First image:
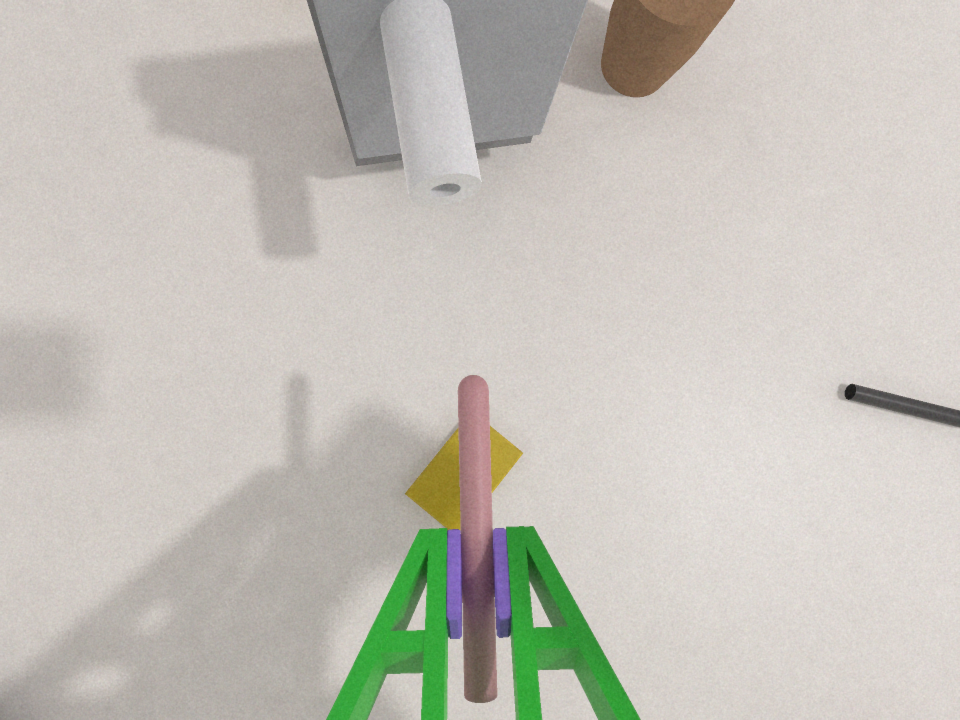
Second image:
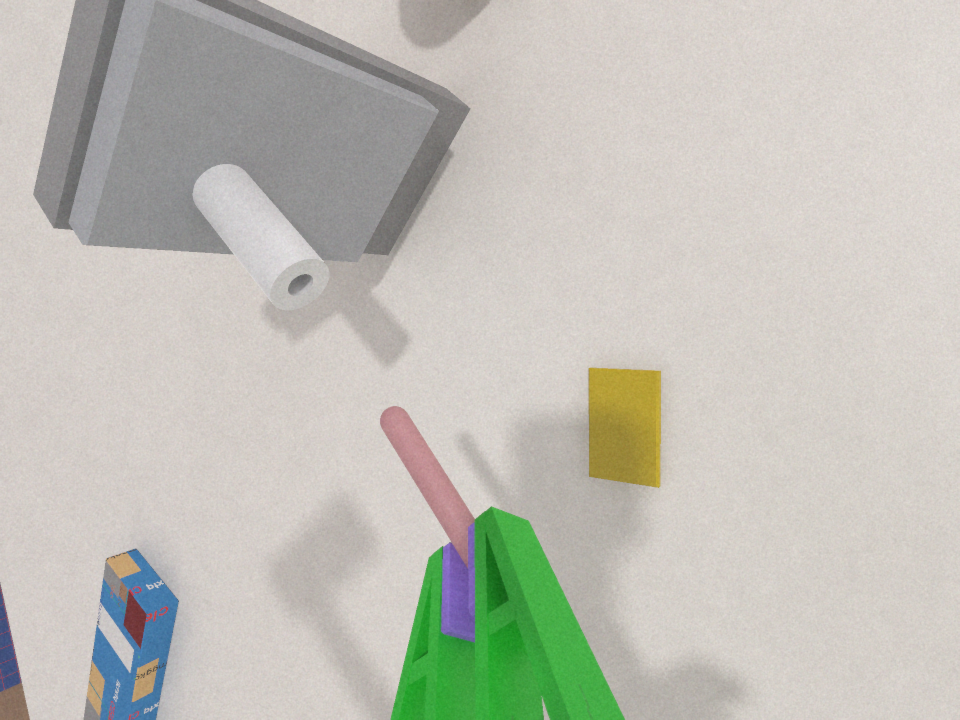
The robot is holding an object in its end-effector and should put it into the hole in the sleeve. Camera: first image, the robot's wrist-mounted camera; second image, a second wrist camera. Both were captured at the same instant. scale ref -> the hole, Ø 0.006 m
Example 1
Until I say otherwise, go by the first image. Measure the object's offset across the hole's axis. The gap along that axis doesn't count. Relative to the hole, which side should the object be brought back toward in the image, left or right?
Right
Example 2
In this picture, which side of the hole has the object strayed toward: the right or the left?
It has strayed toward the left.
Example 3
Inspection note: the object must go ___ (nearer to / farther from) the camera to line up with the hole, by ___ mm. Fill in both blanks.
Farther from, 2.4 mm
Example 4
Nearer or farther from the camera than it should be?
nearer
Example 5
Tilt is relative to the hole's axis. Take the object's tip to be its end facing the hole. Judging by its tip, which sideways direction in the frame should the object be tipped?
Left
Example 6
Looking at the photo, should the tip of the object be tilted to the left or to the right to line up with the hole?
To the left.
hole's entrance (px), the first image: (445, 190)
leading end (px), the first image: (472, 375)
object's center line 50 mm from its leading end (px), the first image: (480, 669)
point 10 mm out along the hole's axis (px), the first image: (454, 240)
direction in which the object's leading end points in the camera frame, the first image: [-0.02, -0.99, 0.13]
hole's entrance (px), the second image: (300, 285)
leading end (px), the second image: (387, 409)
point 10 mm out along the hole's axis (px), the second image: (325, 315)
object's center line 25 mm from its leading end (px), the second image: (458, 523)
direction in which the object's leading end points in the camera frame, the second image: [-0.55, -0.78, 0.31]
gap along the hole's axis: 35.9 mm
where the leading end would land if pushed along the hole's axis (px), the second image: (289, 288)
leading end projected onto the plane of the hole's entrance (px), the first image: (440, 186)
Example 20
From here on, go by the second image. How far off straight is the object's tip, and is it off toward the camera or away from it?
5°, toward the camera
